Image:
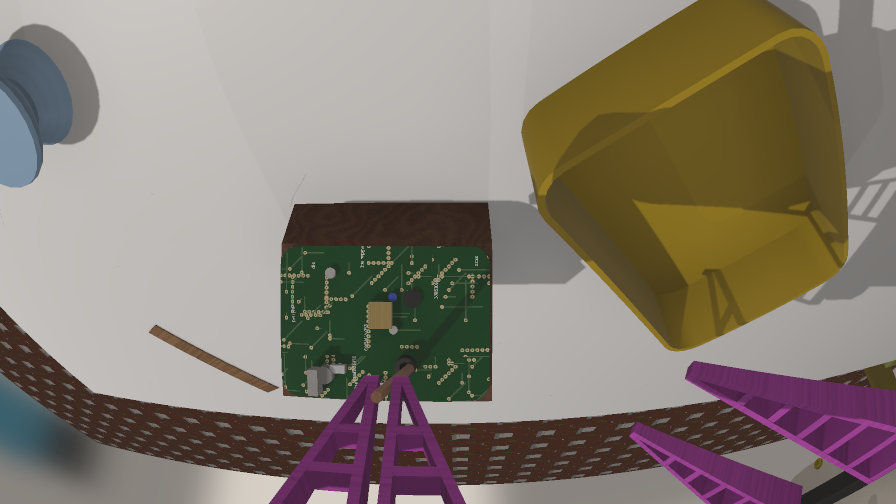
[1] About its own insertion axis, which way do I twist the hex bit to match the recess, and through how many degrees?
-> Clockwise, through 16.5 degrees.

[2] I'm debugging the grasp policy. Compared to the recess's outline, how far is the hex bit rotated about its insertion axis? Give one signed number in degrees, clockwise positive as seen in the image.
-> -16.5°

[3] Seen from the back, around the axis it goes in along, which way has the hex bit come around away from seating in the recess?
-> Counterclockwise

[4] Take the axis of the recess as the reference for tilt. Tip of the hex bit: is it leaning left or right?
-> Right.

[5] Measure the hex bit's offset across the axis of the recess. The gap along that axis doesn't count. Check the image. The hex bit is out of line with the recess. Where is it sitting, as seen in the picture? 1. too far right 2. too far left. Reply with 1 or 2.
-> 1

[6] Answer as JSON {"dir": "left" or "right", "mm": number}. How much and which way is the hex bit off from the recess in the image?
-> {"dir": "right", "mm": 1.7}
